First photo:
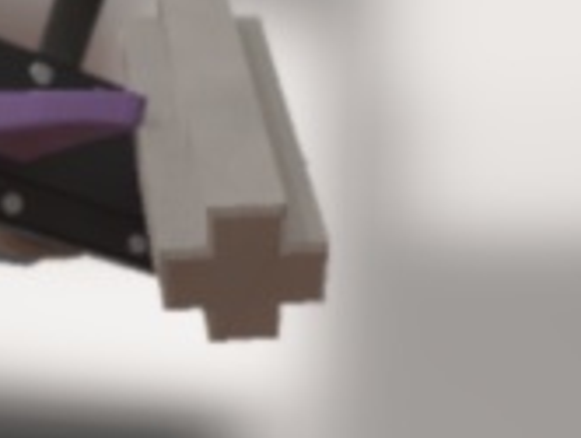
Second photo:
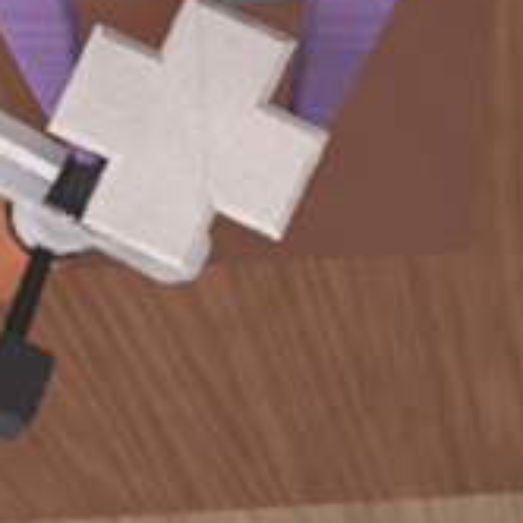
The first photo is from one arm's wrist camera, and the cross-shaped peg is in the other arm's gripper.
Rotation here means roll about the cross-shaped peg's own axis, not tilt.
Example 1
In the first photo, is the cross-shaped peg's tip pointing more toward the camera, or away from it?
Toward

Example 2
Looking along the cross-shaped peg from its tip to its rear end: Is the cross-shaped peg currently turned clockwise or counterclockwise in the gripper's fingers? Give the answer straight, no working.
Counterclockwise
